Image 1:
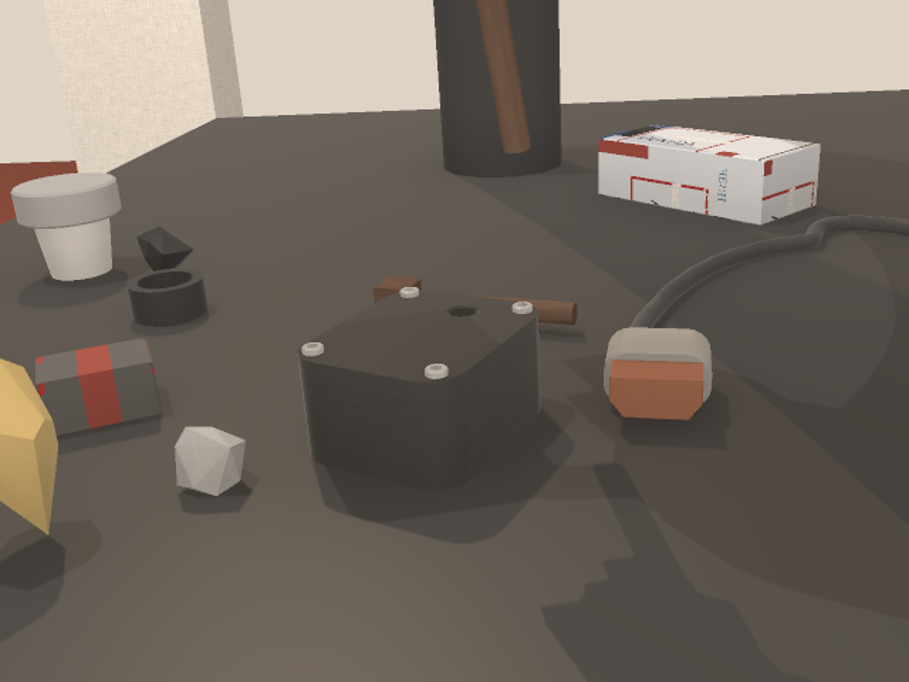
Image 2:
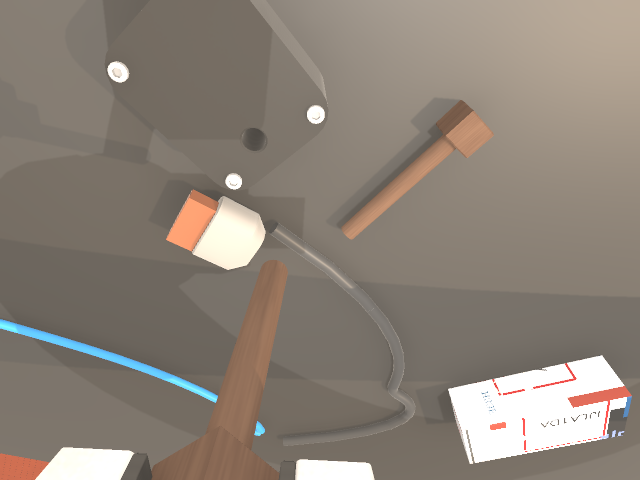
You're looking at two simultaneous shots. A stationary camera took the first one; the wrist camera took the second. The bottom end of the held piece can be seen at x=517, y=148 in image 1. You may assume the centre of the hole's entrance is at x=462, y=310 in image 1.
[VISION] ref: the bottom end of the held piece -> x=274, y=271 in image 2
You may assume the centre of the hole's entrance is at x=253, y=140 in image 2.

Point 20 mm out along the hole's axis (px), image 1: x=458, y=238
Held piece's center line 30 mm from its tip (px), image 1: x=497, y=35
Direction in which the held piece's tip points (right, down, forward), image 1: [0.20, 0.85, 0.48]
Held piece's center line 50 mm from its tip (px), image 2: x=230, y=432
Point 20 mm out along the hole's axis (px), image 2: x=246, y=167
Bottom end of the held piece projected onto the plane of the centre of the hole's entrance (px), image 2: x=280, y=197
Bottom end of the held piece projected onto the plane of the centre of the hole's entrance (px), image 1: x=522, y=289

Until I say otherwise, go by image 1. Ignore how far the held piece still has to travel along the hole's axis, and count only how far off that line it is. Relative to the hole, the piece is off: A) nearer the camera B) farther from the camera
B

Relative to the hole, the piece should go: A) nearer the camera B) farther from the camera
A

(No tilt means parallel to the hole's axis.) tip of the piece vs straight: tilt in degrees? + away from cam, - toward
+8°

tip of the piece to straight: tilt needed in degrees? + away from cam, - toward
-8°

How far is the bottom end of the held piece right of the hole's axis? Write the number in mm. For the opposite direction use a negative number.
16.6

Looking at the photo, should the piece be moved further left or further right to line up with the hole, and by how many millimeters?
Further left, 16.6 mm

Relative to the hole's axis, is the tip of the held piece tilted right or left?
Right
